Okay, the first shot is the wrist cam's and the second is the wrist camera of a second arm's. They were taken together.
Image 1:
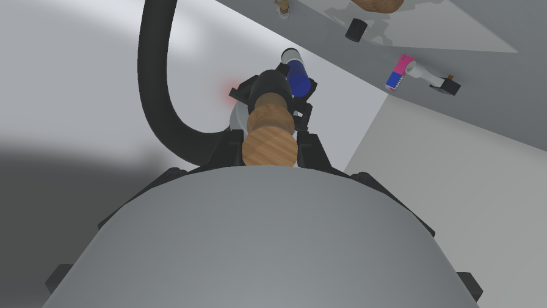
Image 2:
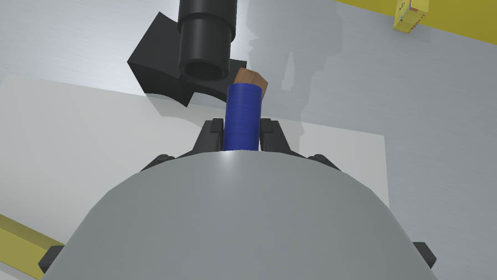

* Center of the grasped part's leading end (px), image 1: [271, 85]
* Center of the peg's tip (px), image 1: [299, 86]
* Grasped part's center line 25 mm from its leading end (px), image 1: [271, 94]
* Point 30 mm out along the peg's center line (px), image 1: [303, 98]
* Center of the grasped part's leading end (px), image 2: [204, 71]
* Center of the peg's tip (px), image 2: [245, 89]
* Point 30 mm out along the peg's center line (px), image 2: [249, 40]
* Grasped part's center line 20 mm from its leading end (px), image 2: [206, 37]
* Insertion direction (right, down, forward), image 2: [-0.07, 0.98, -0.16]
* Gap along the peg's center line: 4.4 mm
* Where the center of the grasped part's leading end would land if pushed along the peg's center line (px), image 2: [203, 79]
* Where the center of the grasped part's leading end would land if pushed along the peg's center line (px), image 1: [271, 83]

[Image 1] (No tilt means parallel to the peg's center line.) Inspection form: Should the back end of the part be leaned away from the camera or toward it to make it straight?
The back end should be leaned 2.3° away from the camera.

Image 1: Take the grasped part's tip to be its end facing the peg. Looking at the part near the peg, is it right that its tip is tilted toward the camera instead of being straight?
No

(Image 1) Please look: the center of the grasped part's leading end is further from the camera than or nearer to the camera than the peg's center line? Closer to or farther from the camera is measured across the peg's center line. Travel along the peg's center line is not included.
Nearer
